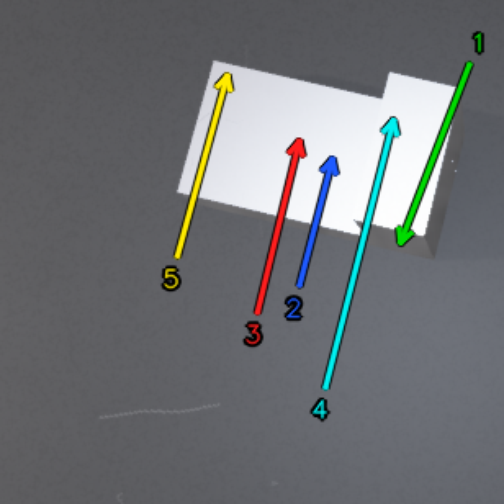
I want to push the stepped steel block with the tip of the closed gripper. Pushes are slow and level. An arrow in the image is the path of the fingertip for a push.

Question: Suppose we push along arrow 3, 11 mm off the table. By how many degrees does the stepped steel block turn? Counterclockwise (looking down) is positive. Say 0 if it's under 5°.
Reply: -40

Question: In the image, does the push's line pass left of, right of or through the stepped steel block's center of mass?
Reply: Left of it

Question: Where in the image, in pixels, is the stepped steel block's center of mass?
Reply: (348, 163)

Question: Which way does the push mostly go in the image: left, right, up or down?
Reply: up

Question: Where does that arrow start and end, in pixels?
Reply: From (257, 312) to (299, 141)
